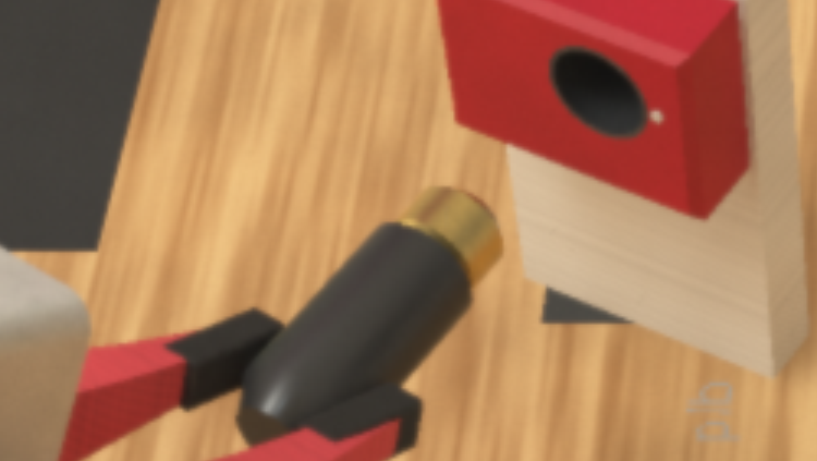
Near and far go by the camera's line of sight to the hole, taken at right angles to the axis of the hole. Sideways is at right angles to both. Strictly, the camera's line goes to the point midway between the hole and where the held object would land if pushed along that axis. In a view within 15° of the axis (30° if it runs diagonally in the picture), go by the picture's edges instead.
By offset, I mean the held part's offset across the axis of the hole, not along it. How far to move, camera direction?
12.1 mm toward the camera.
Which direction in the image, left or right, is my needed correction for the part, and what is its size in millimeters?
Right, 2.4 mm
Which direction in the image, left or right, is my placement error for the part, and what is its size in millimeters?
Left, 2.4 mm
